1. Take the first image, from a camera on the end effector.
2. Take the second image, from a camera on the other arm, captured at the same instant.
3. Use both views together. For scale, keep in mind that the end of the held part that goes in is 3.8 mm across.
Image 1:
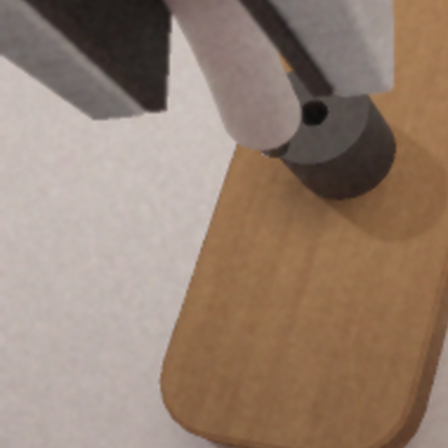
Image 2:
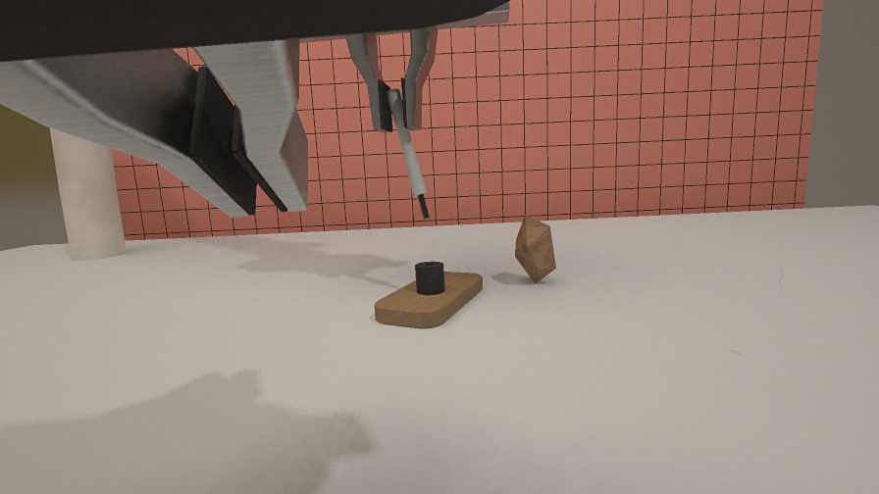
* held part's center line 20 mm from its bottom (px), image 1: (256, 101)
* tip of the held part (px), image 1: (273, 143)
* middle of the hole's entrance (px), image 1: (313, 113)
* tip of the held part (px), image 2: (426, 218)
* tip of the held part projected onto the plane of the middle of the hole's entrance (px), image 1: (333, 208)
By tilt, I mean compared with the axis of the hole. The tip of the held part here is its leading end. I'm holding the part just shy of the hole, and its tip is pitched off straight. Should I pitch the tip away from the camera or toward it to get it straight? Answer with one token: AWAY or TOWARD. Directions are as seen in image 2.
AWAY
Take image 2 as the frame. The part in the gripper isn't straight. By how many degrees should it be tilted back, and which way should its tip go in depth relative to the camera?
12°, tip away from the camera
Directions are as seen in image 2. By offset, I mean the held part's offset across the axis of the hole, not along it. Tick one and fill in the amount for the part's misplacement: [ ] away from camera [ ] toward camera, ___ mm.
Away from camera, 15.8 mm
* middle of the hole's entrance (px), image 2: (429, 264)
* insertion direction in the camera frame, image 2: [0.05, 0.99, 0.16]
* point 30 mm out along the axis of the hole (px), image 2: (426, 211)
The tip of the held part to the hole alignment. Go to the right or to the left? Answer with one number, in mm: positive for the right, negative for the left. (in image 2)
0.2
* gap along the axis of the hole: 24.5 mm
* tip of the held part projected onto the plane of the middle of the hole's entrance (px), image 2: (428, 258)
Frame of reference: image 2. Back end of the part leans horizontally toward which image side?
Left
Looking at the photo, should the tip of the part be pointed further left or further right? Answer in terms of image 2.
It should be pointed further left.
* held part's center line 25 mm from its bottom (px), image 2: (415, 178)
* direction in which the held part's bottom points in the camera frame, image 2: [0.26, 0.97, -0.05]
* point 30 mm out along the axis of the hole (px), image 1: (238, 17)
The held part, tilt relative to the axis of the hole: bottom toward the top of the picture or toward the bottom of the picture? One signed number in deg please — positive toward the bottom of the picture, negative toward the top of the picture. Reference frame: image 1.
-8
